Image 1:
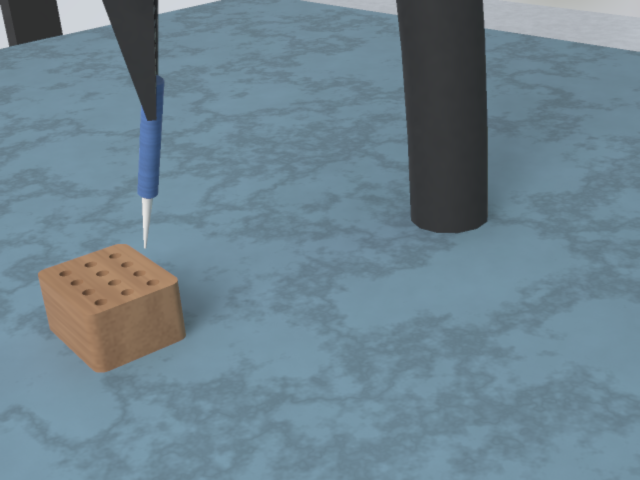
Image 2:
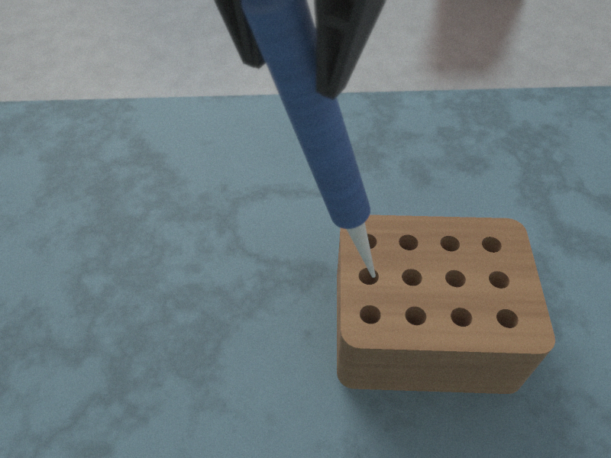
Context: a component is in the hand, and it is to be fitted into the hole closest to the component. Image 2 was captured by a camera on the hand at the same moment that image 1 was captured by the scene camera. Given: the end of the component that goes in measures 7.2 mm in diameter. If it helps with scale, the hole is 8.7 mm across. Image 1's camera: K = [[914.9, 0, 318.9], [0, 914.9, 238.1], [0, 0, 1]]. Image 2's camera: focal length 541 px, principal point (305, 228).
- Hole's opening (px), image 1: (152, 282)
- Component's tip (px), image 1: (145, 247)
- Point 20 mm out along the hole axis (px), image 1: (148, 255)
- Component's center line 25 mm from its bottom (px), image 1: (146, 215)
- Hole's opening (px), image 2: (370, 314)
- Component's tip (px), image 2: (373, 275)
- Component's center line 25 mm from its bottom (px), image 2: (360, 240)
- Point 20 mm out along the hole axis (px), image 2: (374, 288)
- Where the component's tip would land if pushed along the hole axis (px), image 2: (367, 310)
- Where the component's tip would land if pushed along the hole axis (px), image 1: (151, 284)

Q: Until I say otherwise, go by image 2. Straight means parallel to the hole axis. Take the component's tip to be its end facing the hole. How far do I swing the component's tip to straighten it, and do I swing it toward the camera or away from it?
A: 7°, toward the camera

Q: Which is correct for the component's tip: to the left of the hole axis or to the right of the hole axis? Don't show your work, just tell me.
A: Left

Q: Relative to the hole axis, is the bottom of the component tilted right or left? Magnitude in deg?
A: 14° right

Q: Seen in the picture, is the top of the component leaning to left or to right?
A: left

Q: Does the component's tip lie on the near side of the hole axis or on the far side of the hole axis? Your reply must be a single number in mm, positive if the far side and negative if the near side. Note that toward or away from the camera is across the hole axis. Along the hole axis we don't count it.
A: 1.6

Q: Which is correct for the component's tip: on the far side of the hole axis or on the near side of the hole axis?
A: Far side

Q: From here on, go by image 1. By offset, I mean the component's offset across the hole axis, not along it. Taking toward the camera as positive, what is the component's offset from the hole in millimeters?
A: 1.7 mm

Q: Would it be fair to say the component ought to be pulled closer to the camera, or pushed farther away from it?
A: pushed
